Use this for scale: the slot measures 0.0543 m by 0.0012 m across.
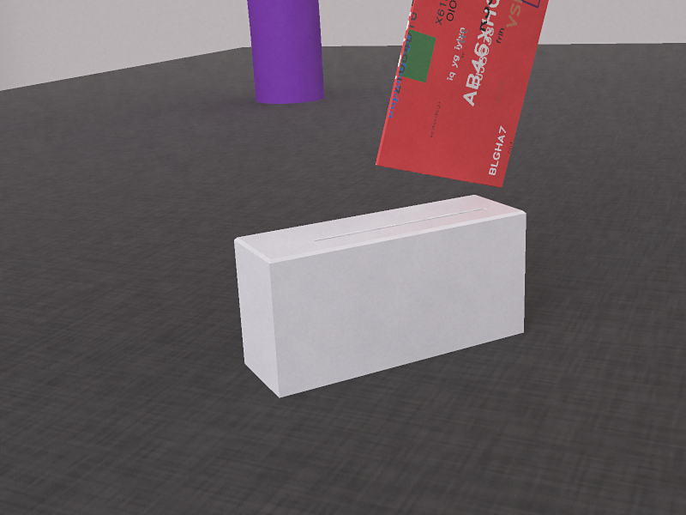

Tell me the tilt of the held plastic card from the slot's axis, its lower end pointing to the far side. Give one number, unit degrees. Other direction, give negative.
-10
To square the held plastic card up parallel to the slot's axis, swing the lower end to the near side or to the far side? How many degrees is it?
Far side, 10°
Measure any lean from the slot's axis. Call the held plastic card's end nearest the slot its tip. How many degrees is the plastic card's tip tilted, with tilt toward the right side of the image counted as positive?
-14°
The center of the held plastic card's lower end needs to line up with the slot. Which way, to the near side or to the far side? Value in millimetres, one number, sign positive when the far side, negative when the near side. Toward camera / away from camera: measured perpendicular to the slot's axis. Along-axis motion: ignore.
-20.2
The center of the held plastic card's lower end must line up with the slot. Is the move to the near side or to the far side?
Near side
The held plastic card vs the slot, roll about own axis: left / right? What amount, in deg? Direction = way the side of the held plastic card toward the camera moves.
Right, 12°
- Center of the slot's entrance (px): [403, 223]
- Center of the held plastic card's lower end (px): [442, 177]
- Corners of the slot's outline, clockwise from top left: [317, 239], [480, 208], [483, 209], [319, 240]
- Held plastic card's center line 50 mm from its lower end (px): [484, 4]
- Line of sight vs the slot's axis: 74°
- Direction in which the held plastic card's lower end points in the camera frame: [-0.22, 0.96, 0.16]
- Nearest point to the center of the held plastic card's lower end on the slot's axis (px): [403, 195]
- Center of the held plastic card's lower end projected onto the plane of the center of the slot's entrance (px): [443, 204]
